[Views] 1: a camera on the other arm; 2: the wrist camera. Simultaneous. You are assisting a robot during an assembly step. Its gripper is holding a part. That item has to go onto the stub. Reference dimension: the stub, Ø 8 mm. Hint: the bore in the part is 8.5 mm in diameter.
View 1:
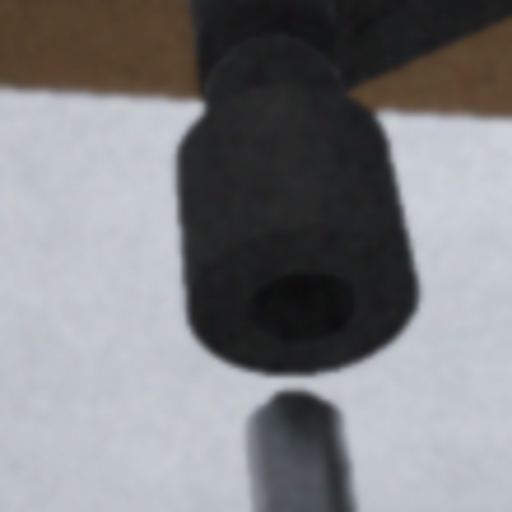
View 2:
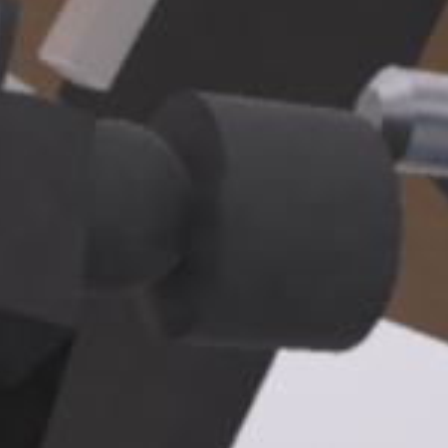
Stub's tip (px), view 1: (291, 404)
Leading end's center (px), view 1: (303, 307)
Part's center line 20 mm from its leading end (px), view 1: (274, 107)
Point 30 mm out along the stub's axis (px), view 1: (253, 110)
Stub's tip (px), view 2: (368, 115)
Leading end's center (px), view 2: (341, 230)
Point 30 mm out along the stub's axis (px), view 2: (12, 69)
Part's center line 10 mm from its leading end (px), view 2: (225, 219)
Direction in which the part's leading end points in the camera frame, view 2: [0.92, 0.17, 0.35]
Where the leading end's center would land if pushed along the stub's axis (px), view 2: (365, 232)
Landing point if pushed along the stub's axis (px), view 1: (306, 331)
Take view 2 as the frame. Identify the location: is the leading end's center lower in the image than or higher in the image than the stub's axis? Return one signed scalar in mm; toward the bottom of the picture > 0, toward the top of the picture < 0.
9.1
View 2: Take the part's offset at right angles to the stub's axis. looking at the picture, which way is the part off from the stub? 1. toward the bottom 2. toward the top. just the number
1
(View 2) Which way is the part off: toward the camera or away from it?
Toward the camera, 0.9 mm.
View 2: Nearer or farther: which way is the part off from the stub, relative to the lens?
Nearer
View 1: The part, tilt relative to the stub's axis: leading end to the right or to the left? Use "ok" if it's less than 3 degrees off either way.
ok
